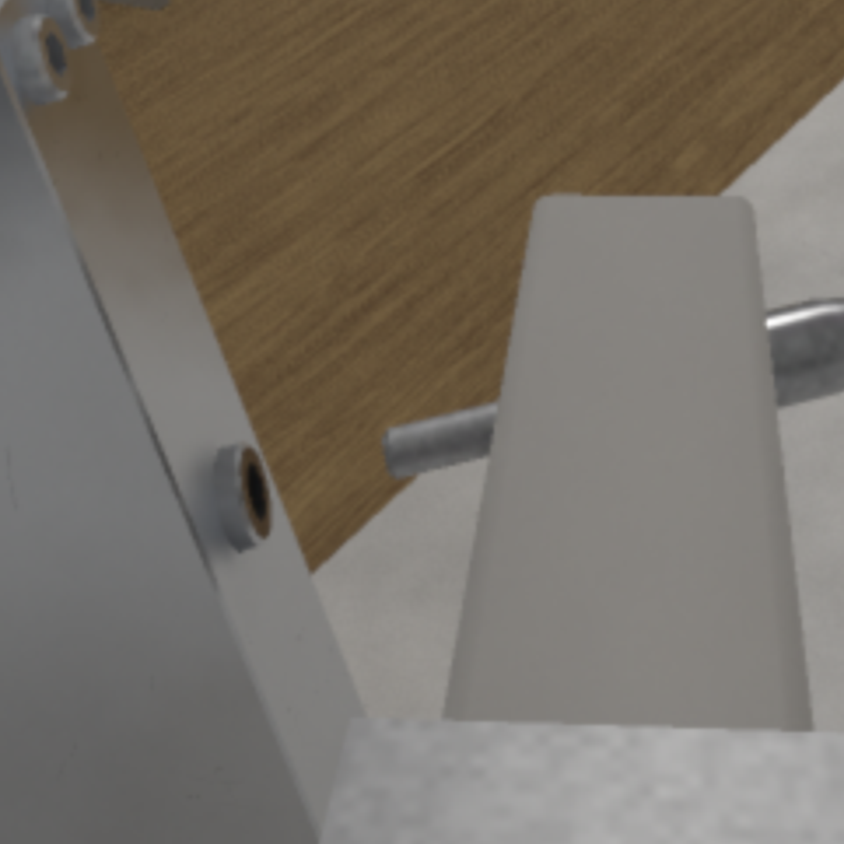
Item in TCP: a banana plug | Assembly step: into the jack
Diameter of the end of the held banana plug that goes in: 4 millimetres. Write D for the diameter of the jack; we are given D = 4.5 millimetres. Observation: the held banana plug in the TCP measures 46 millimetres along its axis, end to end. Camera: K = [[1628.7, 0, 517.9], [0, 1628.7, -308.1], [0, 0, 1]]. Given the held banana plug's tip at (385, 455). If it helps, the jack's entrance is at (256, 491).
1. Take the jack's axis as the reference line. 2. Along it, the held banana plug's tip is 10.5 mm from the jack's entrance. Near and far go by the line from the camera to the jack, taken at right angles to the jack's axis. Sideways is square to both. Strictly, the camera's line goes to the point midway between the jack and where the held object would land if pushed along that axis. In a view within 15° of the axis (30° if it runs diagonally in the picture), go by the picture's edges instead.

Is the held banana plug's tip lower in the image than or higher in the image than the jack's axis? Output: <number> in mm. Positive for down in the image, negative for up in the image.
0.3
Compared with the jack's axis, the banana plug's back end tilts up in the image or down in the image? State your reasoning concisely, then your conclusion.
Tip at (385, 455)
30 mm back along its center line: (725, 370)
If it were straight, that would be at (724, 350)
The difference has a component of 20.1 px down in the image
At about 12.75 px/mm, that's 20.1 / 12.75 = 1.6 mm
Its back end leans asin(1.6 / 30) = 3° that way, so its tip points up in the image
=> down
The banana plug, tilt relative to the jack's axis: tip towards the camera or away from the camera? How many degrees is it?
towards, 10 degrees
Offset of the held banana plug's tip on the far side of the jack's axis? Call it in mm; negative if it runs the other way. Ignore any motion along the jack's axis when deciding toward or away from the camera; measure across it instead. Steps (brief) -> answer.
Tip at (385, 455), jack at (256, 491)
Gap along the axis ≈ 10.5 mm
Pushed straight in, it lands at (267, 492)
Its miss has a component of 11.2 px away from the camera
Scale that way ≈ 3.54 px/mm
Offset = 11.2 / 3.54 = 3.2 mm
=> 3.2
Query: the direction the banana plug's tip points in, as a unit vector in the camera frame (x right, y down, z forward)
[-0.97, 0.19, -0.12]
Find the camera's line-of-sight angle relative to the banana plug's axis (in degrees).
88 degrees
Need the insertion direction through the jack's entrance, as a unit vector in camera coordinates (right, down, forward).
[-0.95, 0.30, 0.02]
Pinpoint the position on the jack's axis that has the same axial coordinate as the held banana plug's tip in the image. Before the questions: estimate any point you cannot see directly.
(376, 454)
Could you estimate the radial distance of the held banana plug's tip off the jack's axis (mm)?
3.2 mm
